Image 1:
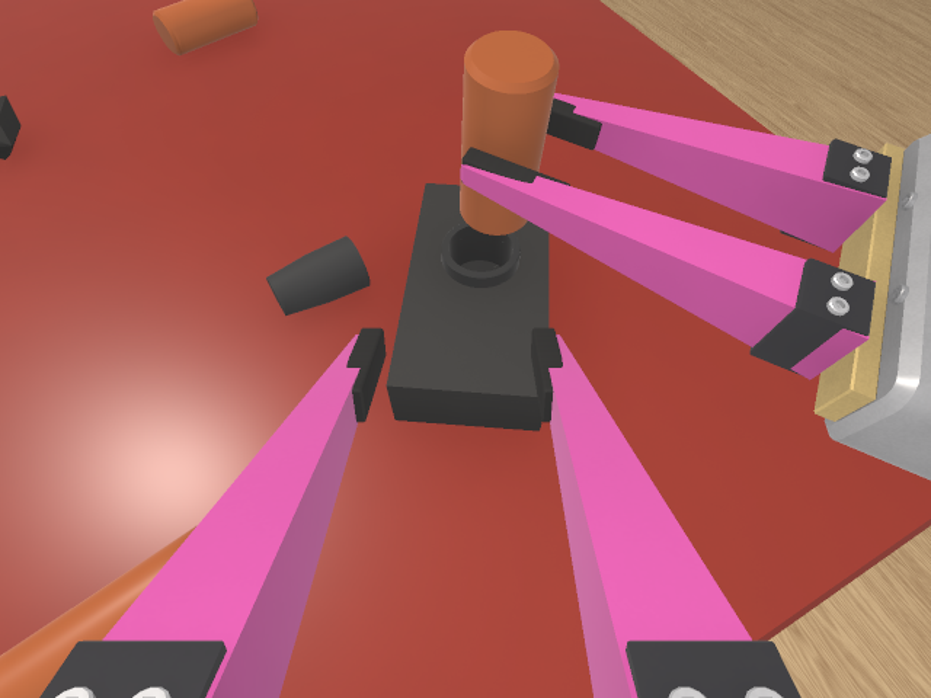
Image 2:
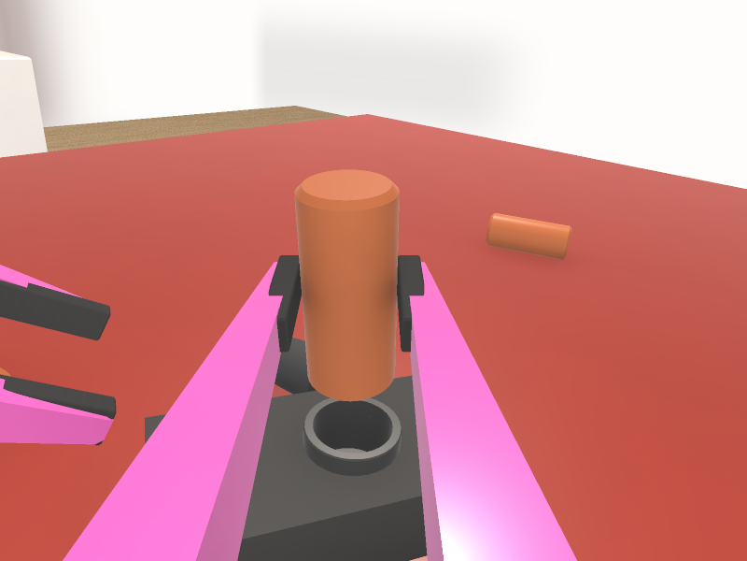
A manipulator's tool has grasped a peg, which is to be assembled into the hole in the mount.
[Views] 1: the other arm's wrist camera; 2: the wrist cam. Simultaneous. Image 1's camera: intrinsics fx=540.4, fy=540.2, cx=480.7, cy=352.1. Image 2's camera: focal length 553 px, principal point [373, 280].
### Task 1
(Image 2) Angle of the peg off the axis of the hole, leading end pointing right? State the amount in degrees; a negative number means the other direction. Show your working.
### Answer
Leading end at [351, 376]
50 mm back along its center line: [347, 219]
If it were straight, that would be at [363, 214]
The difference has a component of 14.7 px left
At about 3.94 px/mm, that's 14.7 / 3.94 = 3.7 mm
Its top leans asin(3.7 / 50) = 4° that way, so its leading end points right
Answer: 4
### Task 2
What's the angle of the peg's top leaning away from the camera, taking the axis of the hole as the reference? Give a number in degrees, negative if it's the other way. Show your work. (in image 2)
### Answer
If it were straight, the peg would be seen about 55° from end-on
It's seen about 51° from end-on
Its top leans 55 - 51 = 4° closer to the camera, so its leading end points farther from the camera
Answer: -4
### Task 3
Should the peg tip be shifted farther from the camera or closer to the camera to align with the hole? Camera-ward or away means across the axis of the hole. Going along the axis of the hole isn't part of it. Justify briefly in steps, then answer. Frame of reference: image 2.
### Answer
Image 2: leading end at [351, 376], hole at [353, 424]
Image 1: leading end at [494, 210], hole at [480, 247]
Let g be the gap along the axis, d the offset away from image 2's camera, and s the offset to the right in image 2
s ≈ -1.5 mm
In image 2 it looks 13.8 mm out along the axis: 0.77 g + 0.64 d = 13.8
In image 1 it looks 4.6 mm across the axis (right is positive): -0.91 d + 0.41 s = 4.6
Solving: g = 22.7 mm, d = -5.7 mm
Answer: farther
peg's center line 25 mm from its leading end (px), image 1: [501, 156]
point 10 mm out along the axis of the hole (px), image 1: [481, 229]
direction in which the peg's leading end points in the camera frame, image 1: [-0.06, 0.46, 0.89]
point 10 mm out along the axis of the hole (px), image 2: [354, 399]
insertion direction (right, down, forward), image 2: [-0.08, 0.90, 0.42]
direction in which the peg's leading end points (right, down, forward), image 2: [0.00, 0.87, 0.49]
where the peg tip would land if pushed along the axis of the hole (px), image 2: [347, 436]
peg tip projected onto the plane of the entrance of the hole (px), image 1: [492, 254]
